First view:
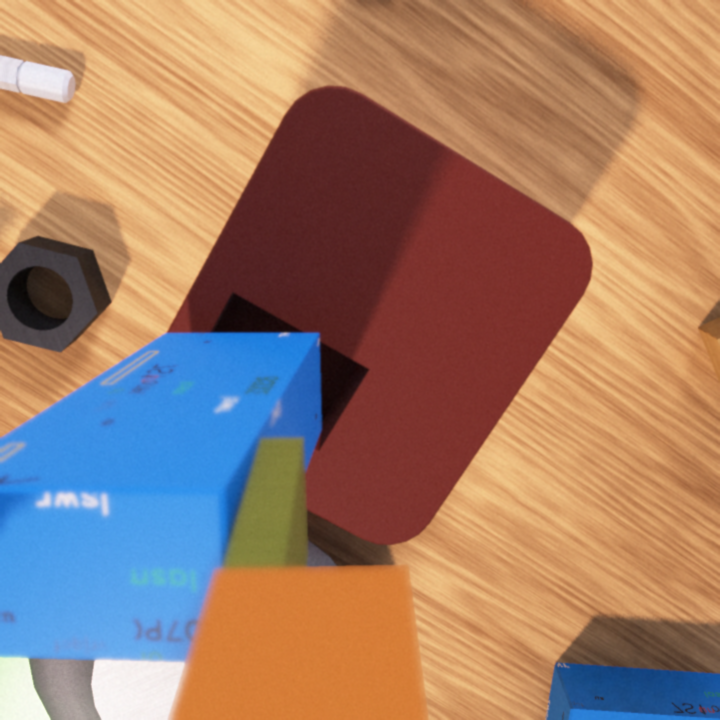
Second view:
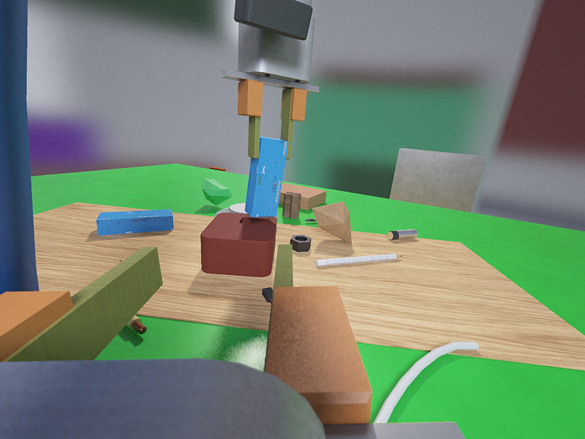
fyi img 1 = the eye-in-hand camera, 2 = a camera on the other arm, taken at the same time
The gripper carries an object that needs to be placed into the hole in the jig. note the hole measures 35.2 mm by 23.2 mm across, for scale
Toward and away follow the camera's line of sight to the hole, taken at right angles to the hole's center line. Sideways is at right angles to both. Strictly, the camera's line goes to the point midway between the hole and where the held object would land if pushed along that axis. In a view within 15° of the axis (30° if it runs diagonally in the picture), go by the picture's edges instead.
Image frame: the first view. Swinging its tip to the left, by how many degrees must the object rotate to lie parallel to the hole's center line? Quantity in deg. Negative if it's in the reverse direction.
5.0

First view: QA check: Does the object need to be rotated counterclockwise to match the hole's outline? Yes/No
No

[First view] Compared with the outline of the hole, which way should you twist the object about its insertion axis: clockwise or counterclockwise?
Twist it clockwise.

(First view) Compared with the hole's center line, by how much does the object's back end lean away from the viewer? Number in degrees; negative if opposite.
-1.5

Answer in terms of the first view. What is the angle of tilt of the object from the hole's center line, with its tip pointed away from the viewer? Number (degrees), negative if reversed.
1.5

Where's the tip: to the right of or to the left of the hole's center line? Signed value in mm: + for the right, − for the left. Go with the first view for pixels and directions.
-6
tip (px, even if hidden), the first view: (244,380)
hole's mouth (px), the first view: (277,373)
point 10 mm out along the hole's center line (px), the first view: (272,387)
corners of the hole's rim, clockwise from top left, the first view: (232,291), (369,369), (318,451), (184,378)
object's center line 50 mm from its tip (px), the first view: (180,457)
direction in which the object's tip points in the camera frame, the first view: [0.07, -0.22, 0.97]
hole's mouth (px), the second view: (255,221)
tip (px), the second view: (260,214)
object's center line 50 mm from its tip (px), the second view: (266,173)
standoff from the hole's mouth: 9 mm
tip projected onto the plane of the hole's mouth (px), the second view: (260,220)
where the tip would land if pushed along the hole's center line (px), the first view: (249,369)

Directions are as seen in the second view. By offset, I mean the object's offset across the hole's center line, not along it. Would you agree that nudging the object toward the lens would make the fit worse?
No

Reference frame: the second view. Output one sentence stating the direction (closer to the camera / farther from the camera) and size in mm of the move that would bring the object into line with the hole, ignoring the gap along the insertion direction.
Move it 2 mm closer to the camera.
